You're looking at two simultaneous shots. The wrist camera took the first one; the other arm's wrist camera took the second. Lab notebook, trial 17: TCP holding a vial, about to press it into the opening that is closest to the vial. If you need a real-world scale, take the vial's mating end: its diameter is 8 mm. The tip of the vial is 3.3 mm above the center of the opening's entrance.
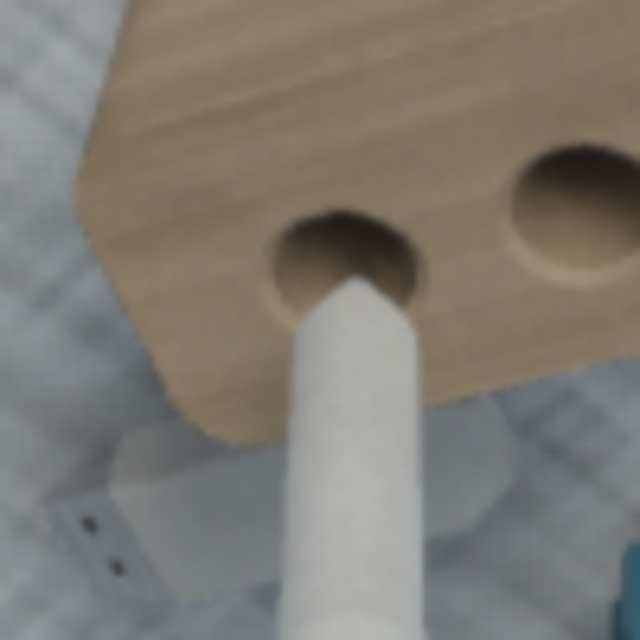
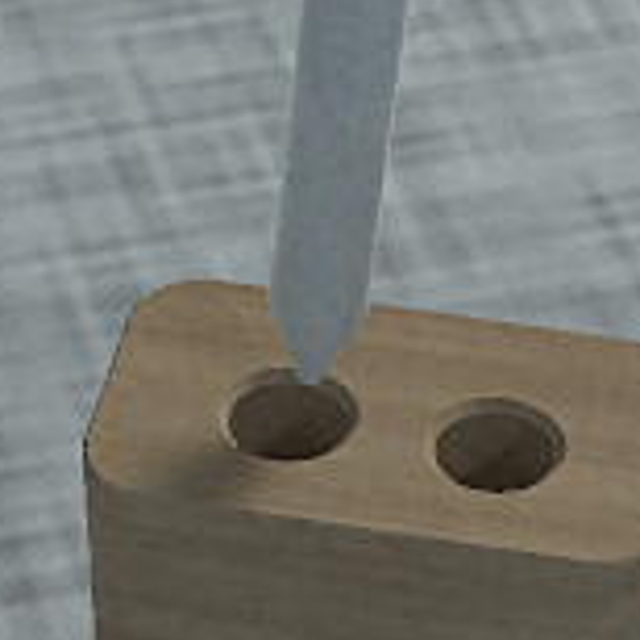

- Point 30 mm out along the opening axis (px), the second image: (285, 99)
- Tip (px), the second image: (308, 377)
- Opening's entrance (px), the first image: (343, 279)
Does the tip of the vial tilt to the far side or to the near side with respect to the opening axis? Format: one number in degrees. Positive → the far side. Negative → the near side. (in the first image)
6
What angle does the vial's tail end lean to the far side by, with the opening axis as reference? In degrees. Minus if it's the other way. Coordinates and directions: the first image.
-6
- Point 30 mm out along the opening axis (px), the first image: (304, 573)
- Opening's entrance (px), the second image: (288, 414)
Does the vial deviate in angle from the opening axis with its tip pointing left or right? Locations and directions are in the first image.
Left
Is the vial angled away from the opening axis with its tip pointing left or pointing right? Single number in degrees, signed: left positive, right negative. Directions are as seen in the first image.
3
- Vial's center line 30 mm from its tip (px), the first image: (352, 557)
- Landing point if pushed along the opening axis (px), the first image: (359, 263)
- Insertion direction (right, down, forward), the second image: [-0.05, 0.61, 0.79]
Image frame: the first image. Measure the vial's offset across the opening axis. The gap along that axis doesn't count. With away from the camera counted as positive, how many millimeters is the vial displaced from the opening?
-1.5 mm
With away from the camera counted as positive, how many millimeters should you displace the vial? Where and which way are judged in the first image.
1.5 mm
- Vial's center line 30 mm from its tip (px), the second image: (349, 49)
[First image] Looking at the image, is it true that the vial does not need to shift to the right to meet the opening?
Yes
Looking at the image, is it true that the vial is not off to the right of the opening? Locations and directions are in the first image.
No
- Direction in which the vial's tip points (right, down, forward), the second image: [-0.15, 0.64, 0.75]
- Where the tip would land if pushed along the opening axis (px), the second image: (308, 409)
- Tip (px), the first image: (356, 291)
